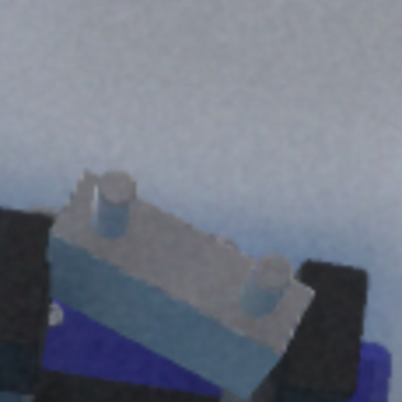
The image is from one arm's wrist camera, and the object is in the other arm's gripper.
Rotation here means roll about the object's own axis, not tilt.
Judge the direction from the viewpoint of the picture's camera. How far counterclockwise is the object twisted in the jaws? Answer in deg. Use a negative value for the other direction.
-19
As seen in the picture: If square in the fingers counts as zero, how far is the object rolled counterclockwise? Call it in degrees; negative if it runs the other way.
-19
